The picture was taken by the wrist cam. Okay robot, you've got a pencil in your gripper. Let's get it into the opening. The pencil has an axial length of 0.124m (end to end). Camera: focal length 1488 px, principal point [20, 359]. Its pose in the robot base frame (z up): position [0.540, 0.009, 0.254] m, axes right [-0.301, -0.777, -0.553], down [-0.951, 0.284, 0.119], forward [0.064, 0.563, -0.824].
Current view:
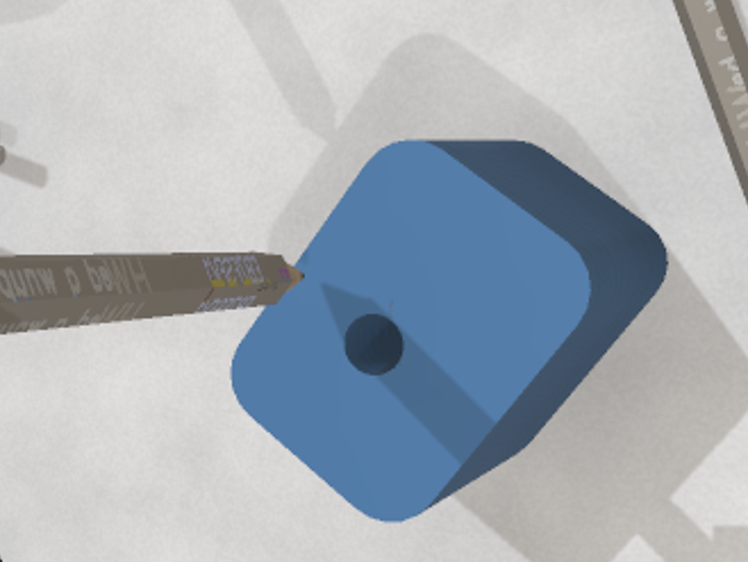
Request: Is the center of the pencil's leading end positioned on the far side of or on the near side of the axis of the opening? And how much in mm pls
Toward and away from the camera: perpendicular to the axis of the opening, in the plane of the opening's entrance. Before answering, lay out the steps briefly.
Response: Leading end at [302, 275], opening at [373, 344]
Gap along the axis ≈ 4.8 mm
Pushed straight in, it lands at [315, 273]
Its miss has a component of 38.7 px to the far side
Scale that way ≈ 6.63 px/mm
Offset = 38.7 / 6.63 = 5.8 mm
Answer: 5.8 mm to the far side
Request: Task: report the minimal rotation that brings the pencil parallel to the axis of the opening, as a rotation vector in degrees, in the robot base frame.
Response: [-6, -1, 0]
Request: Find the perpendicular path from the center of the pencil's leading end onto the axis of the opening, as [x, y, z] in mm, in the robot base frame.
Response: [-12.3, -4.9, 0.0]
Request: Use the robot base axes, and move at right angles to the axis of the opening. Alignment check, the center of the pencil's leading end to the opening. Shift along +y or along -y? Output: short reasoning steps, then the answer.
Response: Move toward the bottom of the picture ≈ 11.8 mm, along [-1.00, 0.08, 0.00]
Move to the far side ≈ -5.8 mm, along [0.08, 1.00, 0.00]
y: 11.8 × 0.08 + -5.8 × 1.0 = -4.9 mm
Answer: -y
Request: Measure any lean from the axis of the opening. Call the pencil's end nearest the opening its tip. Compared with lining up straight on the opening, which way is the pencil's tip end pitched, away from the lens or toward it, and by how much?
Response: Away from the lens, 6°
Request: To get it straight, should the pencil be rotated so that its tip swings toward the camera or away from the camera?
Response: Toward the camera
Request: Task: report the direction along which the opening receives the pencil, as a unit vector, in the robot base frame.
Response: [0.00, 0.00, -1.00]
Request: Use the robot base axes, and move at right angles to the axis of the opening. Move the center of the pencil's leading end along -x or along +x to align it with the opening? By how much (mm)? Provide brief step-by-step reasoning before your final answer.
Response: Move toward the bottom of the picture ≈ 11.8 mm, along [-1.00, 0.08, 0.00]
Move to the far side ≈ -5.8 mm, along [0.08, 1.00, 0.00]
x: 11.8 × -1.0 + -5.8 × 0.08 = -12.3 mm
Answer: 12.3 mm -x
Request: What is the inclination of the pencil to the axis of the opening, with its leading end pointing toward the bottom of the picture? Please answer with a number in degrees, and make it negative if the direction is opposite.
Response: 2
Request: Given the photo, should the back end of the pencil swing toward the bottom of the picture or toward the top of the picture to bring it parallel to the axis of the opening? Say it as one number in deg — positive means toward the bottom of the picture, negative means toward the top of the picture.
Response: 2
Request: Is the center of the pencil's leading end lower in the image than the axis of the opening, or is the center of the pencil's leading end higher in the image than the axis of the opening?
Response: higher
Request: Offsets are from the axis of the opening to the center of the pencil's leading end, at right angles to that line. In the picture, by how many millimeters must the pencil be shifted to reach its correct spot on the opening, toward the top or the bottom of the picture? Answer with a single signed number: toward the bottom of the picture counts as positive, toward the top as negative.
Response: +11.8 mm
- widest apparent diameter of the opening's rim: 62 px
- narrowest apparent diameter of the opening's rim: 58 px
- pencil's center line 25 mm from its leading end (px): [240, 279]
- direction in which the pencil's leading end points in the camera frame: [0.48, -0.07, 0.87]
